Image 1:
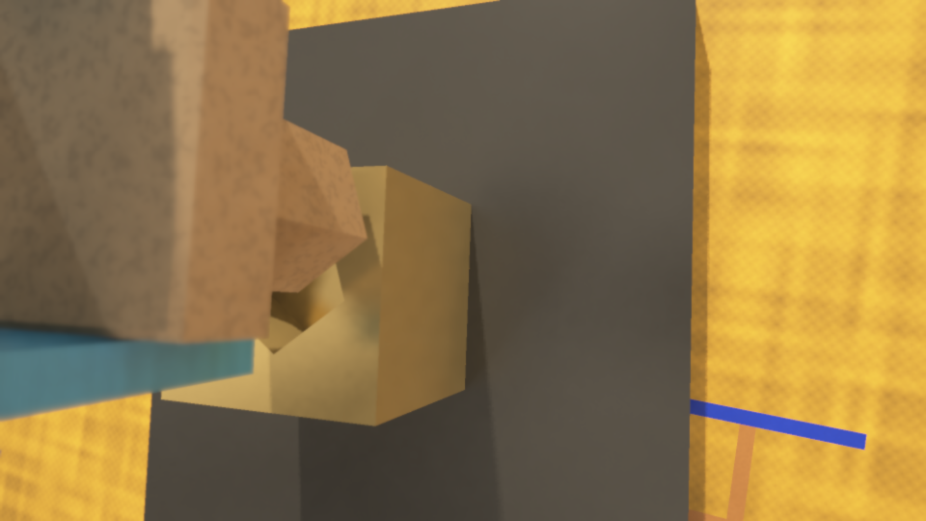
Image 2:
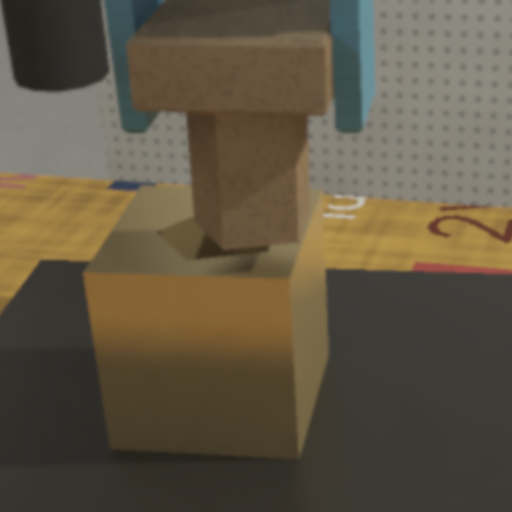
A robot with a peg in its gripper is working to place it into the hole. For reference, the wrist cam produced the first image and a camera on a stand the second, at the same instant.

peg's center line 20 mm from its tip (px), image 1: (223, 193)
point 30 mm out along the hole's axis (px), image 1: (150, 263)
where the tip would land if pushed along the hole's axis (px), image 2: (256, 252)
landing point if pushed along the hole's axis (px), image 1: (323, 219)

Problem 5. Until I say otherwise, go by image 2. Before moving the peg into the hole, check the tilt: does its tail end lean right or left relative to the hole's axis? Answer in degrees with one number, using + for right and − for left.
1

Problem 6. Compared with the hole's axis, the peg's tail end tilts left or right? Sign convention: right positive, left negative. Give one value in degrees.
1

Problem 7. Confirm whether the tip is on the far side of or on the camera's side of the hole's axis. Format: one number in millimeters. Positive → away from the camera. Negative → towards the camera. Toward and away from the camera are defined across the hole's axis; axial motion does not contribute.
-11.7

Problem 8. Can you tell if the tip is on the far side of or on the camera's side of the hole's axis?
camera's side
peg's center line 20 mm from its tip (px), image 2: (250, 138)
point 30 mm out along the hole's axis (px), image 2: (210, 107)
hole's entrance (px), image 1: (277, 272)
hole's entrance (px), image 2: (221, 233)

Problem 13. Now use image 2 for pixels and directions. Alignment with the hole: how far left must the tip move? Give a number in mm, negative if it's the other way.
7.7
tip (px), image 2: (254, 224)
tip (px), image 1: (302, 214)

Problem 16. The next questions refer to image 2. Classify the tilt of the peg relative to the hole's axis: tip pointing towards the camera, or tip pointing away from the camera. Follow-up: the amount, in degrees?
0°
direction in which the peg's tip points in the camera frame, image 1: [0.35, 0.08, 0.93]
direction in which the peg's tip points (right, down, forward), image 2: [0.03, 0.83, 0.56]

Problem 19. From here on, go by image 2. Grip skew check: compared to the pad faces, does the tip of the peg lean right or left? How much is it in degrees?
2° left

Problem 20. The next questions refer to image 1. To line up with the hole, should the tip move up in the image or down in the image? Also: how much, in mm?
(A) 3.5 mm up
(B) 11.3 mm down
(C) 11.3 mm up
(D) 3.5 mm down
B

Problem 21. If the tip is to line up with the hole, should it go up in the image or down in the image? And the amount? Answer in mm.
11.3 mm down

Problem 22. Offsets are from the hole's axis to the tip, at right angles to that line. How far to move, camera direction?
8.4 mm away from the camera.

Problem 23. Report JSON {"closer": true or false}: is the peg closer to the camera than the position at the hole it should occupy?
{"closer": true}
